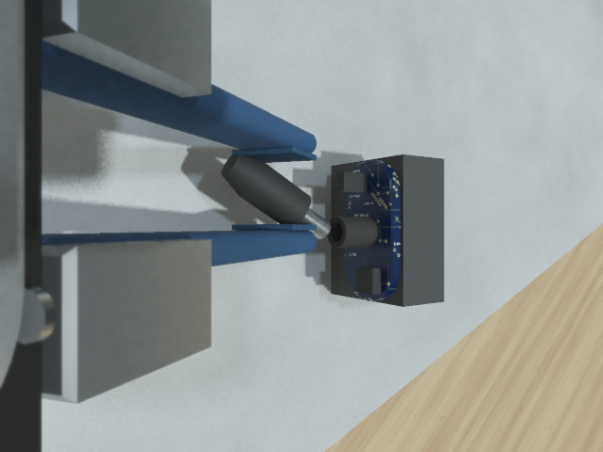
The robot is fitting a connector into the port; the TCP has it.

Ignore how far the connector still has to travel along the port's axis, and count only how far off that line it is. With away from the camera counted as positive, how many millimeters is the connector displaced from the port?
1 mm
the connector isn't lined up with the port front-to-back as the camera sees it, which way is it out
back, away from the camera
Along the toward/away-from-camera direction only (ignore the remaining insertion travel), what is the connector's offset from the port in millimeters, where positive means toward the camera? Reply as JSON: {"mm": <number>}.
{"mm": -1}
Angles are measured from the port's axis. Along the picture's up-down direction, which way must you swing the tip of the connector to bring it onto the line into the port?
Upward
